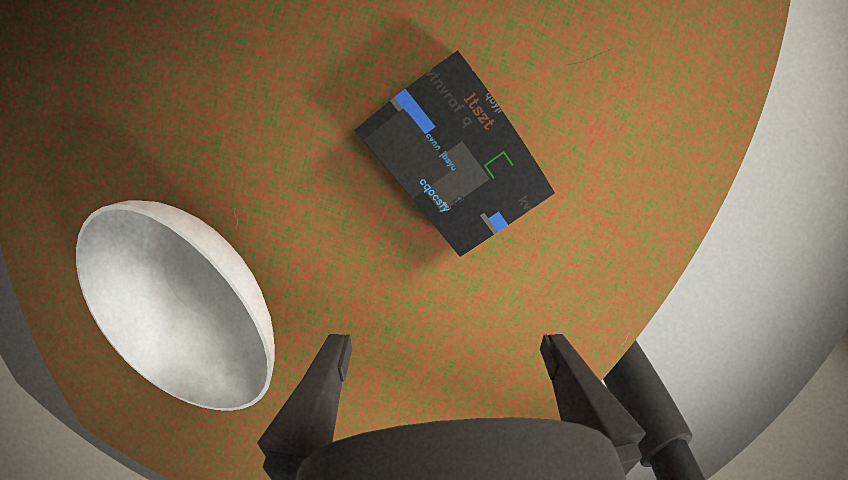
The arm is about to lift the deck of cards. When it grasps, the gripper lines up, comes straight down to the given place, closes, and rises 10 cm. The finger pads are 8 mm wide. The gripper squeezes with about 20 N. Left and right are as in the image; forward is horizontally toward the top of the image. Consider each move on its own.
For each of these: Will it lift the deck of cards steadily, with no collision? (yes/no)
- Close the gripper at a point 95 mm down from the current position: no
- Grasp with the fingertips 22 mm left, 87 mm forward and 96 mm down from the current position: no
